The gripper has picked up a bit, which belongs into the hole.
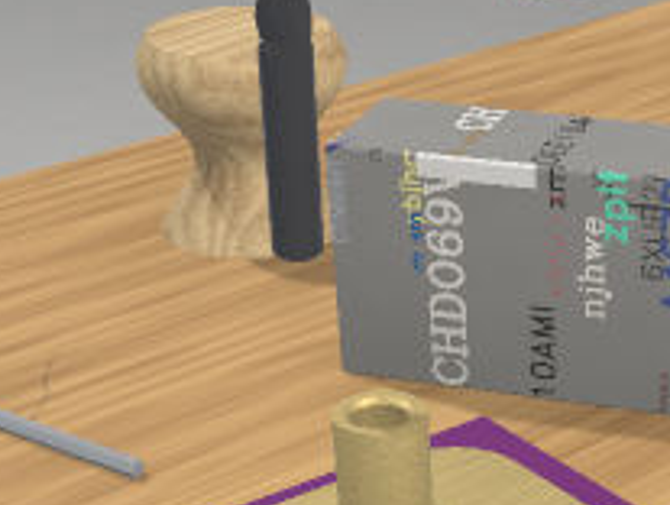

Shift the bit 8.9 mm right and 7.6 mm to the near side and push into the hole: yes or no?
No. Tilt the bit's top 4° to the far side, pivoting on its bottom. Then make that move, and push it straight in.
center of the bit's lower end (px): (298, 253)
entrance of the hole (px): (379, 412)
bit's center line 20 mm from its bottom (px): (288, 105)
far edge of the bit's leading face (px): (297, 244)
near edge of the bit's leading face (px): (298, 262)
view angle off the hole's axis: 63°
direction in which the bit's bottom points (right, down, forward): [-0.05, 0.82, 0.56]
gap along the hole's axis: 19.8 mm
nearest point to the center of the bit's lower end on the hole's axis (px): (370, 272)
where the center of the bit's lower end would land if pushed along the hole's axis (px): (310, 390)
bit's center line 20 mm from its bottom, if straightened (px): (285, 101)
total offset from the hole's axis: 11.7 mm
